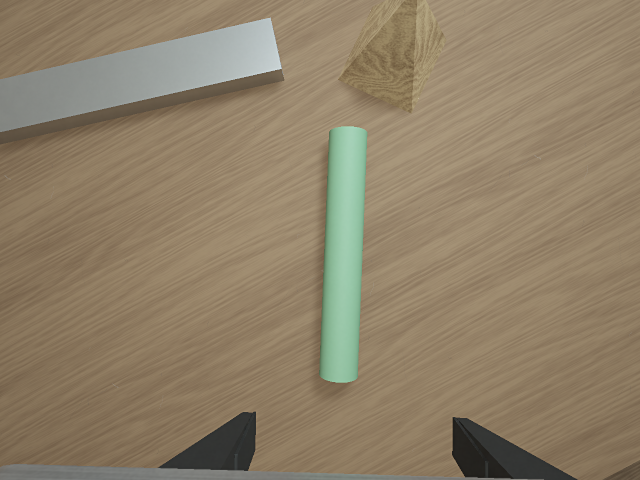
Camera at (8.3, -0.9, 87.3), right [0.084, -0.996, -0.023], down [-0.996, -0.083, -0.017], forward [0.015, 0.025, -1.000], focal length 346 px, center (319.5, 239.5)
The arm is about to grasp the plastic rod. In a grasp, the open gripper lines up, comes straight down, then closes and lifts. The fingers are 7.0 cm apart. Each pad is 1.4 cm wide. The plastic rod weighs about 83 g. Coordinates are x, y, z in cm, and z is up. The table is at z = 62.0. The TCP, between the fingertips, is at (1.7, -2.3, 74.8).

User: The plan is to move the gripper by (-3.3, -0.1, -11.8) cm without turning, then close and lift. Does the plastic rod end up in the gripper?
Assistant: No
